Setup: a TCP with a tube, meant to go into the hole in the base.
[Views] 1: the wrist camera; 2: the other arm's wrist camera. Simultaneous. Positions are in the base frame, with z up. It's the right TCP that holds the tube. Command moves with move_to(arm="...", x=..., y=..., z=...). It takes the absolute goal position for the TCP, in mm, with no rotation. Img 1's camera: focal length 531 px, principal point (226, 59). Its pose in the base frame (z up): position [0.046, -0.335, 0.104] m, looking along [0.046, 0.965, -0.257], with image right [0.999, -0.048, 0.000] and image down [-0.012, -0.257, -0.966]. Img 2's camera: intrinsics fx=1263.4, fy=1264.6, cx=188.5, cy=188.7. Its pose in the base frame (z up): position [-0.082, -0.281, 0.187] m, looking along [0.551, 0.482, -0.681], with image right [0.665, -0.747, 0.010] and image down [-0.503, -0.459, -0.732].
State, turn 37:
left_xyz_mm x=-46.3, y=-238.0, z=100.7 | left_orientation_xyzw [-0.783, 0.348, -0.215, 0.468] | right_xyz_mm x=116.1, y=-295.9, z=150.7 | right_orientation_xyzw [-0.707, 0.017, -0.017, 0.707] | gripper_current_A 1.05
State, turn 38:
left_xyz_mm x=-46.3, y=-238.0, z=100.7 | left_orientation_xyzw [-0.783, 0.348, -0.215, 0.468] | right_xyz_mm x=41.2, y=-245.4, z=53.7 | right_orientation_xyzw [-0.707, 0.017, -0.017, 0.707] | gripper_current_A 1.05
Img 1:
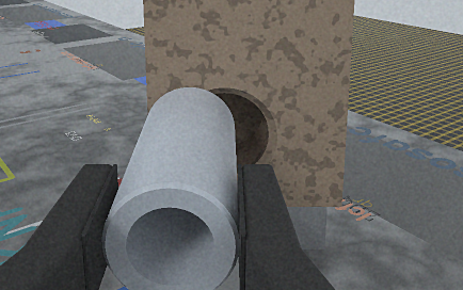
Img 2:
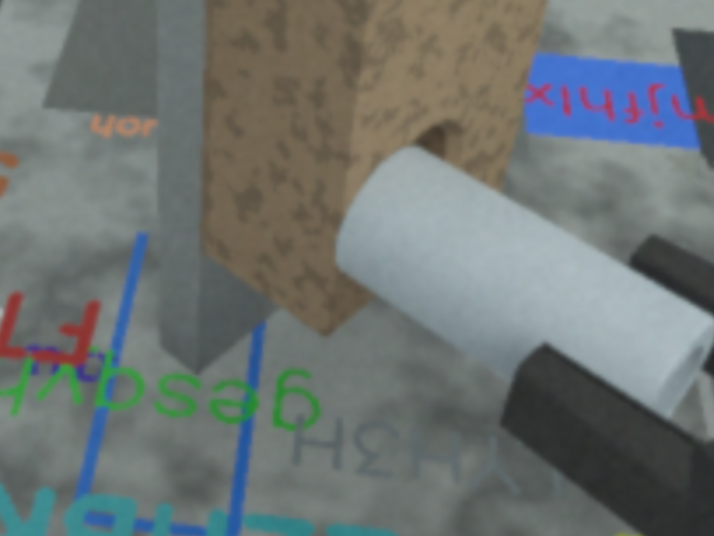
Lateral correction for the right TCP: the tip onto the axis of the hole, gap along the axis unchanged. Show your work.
Now at x=41.2, y=-245.4, z=53.7
Move by x=8.5, y=-0.4, z=-2.4
x: 41.2 + 8.5 = 49.7
y: -245.4 - 0.4 = -245.8
z: 53.7 - 2.4 = 51.3
=> move_to(arm="right", x=49.7, y=-245.8, z=51.3)

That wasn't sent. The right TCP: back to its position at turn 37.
move_to(arm="right", x=116.1, y=-295.9, z=150.7)

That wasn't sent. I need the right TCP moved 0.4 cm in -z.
move_to(arm="right", x=41.2, y=-245.4, z=49.7)

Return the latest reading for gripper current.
1.05 A
